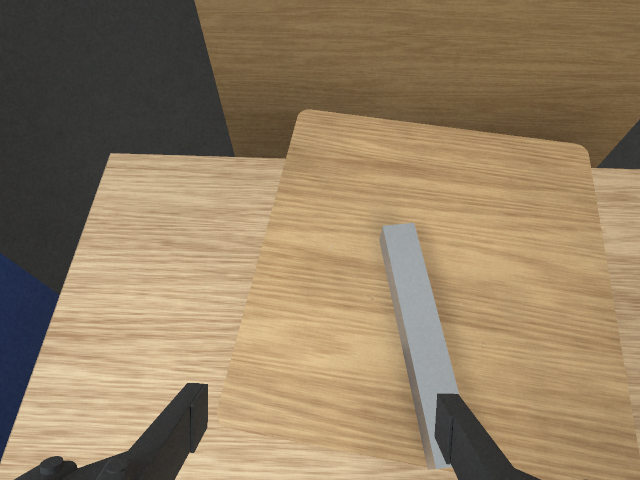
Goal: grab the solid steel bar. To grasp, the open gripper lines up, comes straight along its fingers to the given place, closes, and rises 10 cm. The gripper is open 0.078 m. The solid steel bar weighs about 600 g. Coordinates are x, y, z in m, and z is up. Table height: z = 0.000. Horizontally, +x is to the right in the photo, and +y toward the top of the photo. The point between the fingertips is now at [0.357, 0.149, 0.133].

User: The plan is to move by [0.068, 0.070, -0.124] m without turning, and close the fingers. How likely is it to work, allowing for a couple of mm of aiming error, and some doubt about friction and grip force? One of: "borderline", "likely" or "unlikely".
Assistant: likely

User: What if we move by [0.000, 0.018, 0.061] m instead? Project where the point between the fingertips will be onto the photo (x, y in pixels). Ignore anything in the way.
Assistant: [322, 293]

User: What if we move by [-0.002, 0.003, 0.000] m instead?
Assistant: [314, 400]

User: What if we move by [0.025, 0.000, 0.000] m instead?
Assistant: [392, 410]

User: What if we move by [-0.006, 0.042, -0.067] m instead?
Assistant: [309, 342]
